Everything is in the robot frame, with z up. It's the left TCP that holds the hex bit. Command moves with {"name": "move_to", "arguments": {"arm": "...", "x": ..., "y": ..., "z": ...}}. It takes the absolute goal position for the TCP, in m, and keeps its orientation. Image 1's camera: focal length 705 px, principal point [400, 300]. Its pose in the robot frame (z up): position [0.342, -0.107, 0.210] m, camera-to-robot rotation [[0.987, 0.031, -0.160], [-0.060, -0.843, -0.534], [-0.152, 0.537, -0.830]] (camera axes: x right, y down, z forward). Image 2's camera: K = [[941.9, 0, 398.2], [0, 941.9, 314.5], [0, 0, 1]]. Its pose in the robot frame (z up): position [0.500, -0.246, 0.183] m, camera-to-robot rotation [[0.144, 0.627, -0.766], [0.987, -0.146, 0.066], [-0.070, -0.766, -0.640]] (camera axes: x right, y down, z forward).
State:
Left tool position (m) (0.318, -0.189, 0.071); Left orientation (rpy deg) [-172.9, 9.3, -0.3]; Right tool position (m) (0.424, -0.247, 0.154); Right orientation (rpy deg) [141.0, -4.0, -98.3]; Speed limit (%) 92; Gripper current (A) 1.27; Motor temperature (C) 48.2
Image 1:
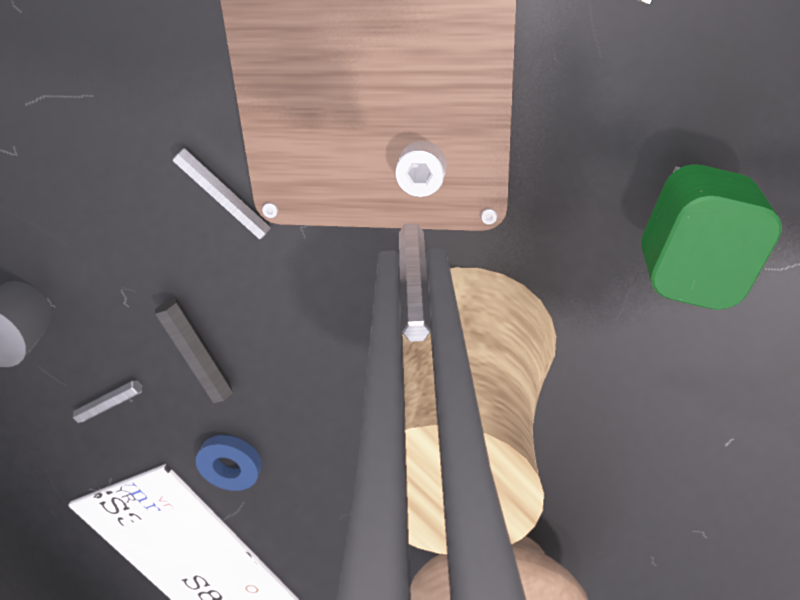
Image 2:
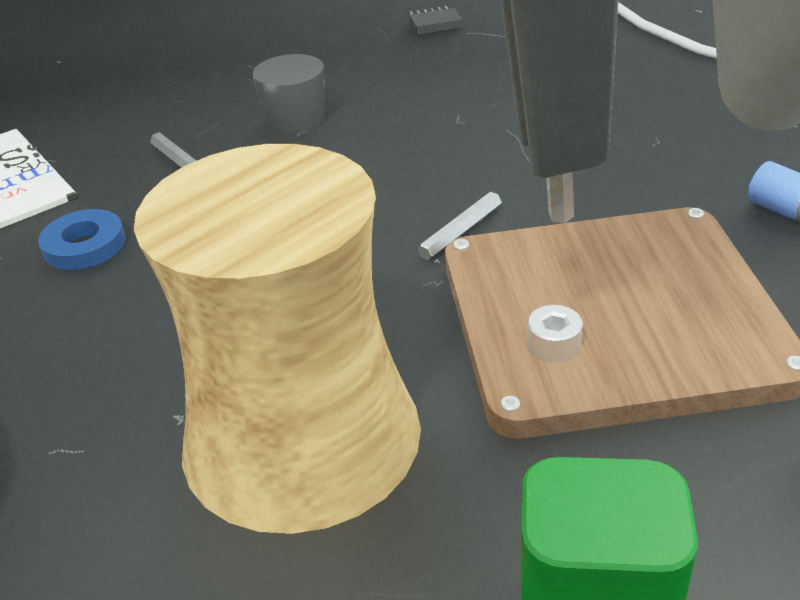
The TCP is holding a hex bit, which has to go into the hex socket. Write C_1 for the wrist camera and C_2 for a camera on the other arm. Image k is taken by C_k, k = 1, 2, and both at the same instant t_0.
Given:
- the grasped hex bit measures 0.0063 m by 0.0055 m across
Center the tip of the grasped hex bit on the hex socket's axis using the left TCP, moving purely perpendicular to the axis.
{"name": "move_to", "arguments": {"arm": "left", "x": 0.315, "y": -0.189, "z": 0.071}}
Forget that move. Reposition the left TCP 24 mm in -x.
{"name": "move_to", "arguments": {"arm": "left", "x": 0.294, "y": -0.189, "z": 0.071}}
